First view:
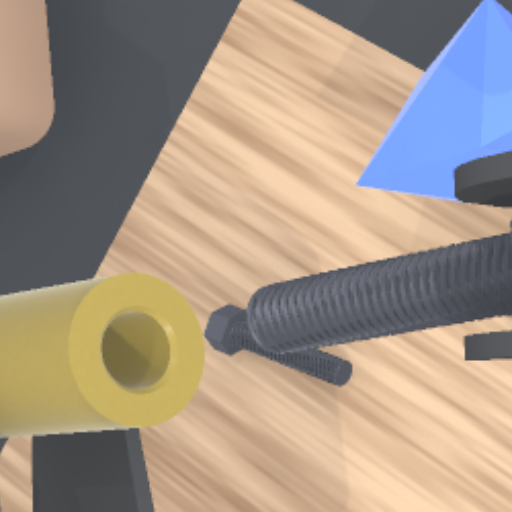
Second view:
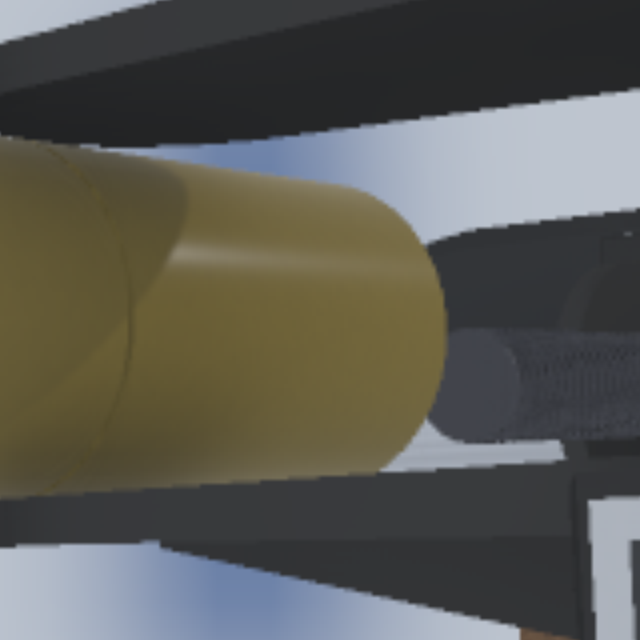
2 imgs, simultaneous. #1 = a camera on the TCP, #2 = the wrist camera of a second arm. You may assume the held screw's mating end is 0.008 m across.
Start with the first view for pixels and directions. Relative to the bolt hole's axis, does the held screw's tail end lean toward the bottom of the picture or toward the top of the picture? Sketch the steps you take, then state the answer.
Tip at (273, 319)
30 mm back along its center line: (480, 279)
If it were straight, that would be at (484, 291)
The difference has a component of 12.1 px toward the top of the picture
At about 10.21 px/mm, that's 12.1 / 10.21 = 1.2 mm
Its tail end leans asin(1.2 / 30) = 2° that way, so its tip points toward the bottom of the picture
Answer: up
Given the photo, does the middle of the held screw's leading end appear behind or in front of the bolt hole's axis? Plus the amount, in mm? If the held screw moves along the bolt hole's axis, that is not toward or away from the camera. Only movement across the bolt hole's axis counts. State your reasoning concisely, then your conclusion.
The first view: tip at (273, 319), bolt hole at (140, 349)
The second view: tip at (466, 386), bolt hole at (315, 337)
Let g be the gap along the axis, d the offset away from the first view's camera, and s the offset downward in the first view
s ≈ -1.4 mm
In the first view it looks 14.0 mm out along the axis: 0.59 g + 0.81 d + 0.01 s = 14.0
In the second view it looks 2.8 mm across the axis (down is positive): 1.0 d - 0.02 s = 2.8
Solving: g = 19.9 mm, d = 2.8 mm
Answer: behind, 2.8 mm
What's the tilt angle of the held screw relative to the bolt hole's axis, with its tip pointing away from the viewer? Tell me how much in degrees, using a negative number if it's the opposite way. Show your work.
Tip at (273, 319)
30 mm back along its center line: (480, 279)
If it were straight, that would be at (484, 291)
The difference has a component of 2.0 px toward the viewer
At about 6.35 px/mm, that's 2.0 / 6.35 = 0.3 mm
Its tail end leans asin(0.3 / 30) = 1° that way, so its tip points away from the viewer
Answer: 1
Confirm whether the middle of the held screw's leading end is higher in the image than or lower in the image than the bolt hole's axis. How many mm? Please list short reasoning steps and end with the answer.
Tip at (273, 319), bolt hole at (140, 349)
Gap along the axis ≈ 19.9 mm
Pushed straight in, it lands at (158, 335)
Its miss has a component of 11.7 px toward the top of the picture
Scale that way ≈ 8.41 px/mm
Offset = 11.7 / 8.41 = 1.4 mm
Answer: higher, 1.4 mm
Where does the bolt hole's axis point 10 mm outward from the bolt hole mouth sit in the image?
(195, 342)
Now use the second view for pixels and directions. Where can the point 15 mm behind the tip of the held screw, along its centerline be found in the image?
(566, 385)
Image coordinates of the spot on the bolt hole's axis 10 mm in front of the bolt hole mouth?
(406, 341)
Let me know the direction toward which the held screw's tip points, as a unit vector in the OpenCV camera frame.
[-0.55, 0.05, -0.83]
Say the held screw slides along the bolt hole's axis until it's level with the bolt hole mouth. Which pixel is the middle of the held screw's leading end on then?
(295, 382)
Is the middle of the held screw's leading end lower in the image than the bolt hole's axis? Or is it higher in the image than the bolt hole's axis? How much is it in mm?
lower, 2.8 mm
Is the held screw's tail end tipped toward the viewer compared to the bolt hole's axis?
no
